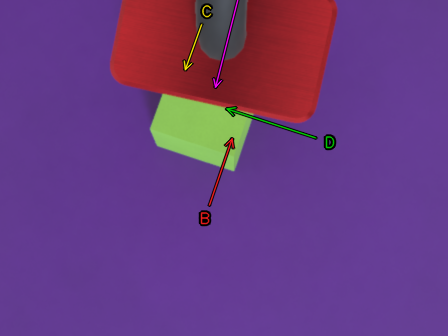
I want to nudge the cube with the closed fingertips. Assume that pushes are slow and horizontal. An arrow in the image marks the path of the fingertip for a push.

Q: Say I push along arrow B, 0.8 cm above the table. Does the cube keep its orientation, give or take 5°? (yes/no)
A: no
